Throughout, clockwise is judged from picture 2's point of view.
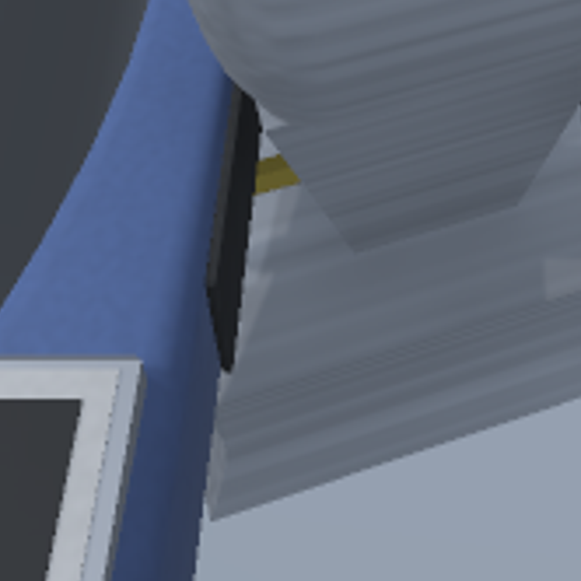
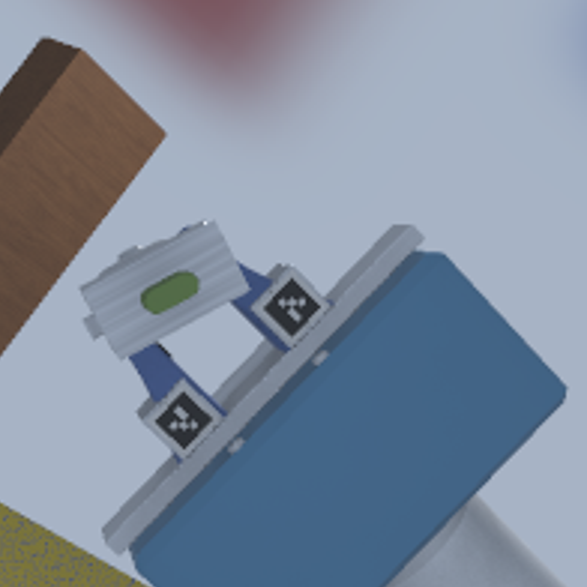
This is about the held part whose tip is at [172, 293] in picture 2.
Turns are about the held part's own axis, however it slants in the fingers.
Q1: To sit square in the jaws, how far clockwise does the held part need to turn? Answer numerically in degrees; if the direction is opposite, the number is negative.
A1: -18
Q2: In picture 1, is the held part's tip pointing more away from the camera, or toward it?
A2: away
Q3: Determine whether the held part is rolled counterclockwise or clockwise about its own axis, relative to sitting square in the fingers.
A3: clockwise
